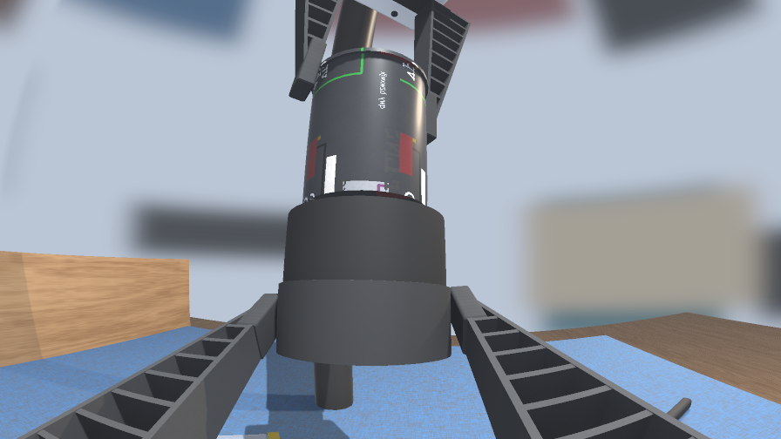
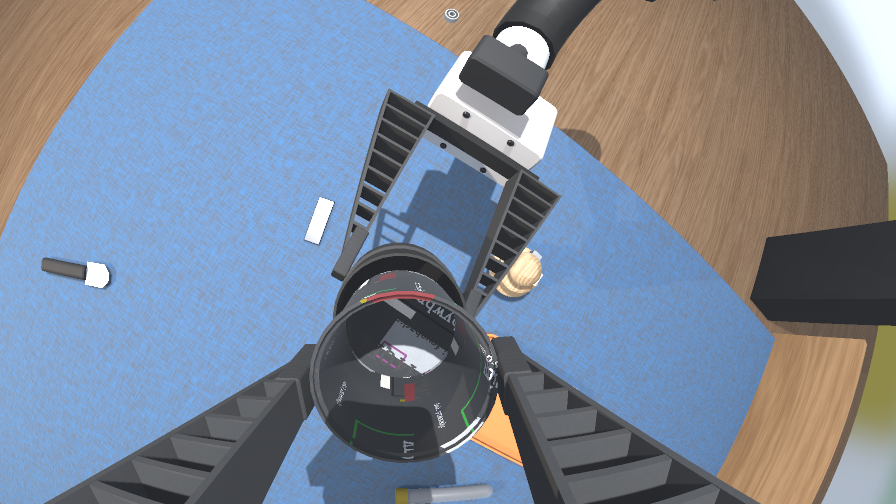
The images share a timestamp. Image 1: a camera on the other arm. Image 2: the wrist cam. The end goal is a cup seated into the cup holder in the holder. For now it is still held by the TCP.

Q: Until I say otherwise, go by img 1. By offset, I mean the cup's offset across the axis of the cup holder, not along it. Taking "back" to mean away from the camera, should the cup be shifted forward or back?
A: forward
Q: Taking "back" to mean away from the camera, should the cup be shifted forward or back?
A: forward
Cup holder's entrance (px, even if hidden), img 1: [366, 223]
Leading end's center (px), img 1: [364, 213]
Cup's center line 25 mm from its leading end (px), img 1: [366, 157]
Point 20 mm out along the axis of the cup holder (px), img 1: [367, 176]
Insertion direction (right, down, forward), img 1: [0.00, 0.96, -0.29]
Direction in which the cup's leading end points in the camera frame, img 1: [0.00, 0.96, -0.29]
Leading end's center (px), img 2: [400, 326]
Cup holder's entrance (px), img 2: [400, 320]
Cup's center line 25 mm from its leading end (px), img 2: [401, 344]
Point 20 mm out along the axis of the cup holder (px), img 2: [400, 333]
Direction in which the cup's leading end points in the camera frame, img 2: [-0.15, -0.09, 0.98]
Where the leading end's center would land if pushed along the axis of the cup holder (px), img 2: [400, 323]
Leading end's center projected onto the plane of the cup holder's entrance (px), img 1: [364, 224]
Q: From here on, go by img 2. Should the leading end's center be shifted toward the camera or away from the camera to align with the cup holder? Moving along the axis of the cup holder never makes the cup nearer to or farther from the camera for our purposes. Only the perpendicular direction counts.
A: Toward
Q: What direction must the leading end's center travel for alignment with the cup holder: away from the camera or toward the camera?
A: Toward
